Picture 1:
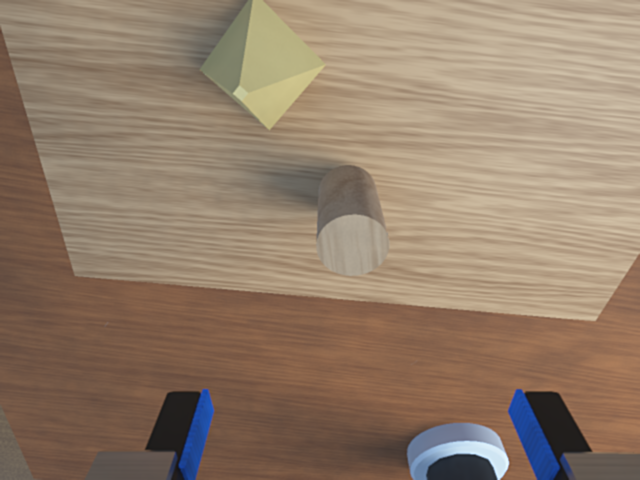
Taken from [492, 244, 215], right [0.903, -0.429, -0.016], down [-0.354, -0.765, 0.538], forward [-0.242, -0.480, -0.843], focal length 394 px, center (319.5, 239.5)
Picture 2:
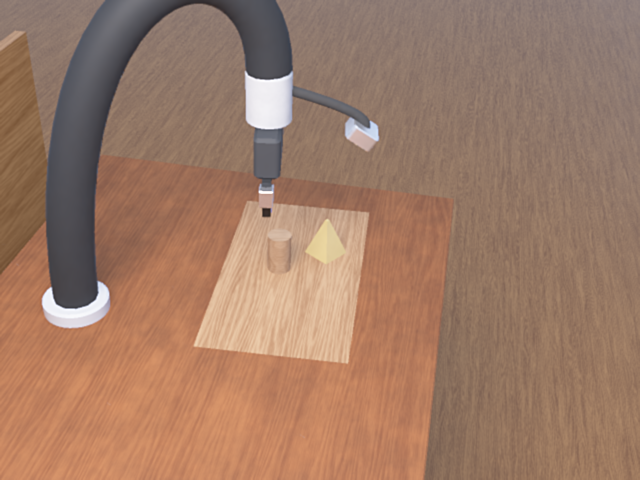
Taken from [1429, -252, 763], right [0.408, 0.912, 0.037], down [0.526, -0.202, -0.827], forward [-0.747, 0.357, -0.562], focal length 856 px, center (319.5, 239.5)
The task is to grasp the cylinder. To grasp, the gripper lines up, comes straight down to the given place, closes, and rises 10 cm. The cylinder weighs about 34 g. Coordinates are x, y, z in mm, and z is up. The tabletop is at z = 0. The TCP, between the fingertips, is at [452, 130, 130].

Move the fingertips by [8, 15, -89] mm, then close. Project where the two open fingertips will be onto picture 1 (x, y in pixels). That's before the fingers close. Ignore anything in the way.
[251, 227] and [453, 225]

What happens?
It's held firmly, and lifts cleanly.

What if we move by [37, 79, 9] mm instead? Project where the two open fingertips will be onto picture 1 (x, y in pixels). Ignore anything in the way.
[137, 179] and [639, 172]

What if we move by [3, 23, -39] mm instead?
[209, 278] and [467, 277]

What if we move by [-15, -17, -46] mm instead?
[228, 343] and [446, 342]
